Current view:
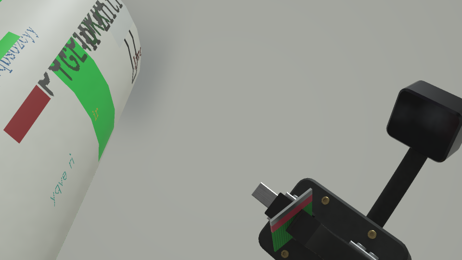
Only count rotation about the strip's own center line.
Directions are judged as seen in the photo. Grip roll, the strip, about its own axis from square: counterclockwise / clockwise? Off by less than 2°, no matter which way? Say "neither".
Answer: clockwise

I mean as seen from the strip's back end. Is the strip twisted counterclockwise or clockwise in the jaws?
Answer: counterclockwise

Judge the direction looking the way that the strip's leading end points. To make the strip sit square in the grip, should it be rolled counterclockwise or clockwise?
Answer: clockwise

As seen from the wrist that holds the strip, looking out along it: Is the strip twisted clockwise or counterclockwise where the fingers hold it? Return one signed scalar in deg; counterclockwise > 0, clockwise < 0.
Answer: 6
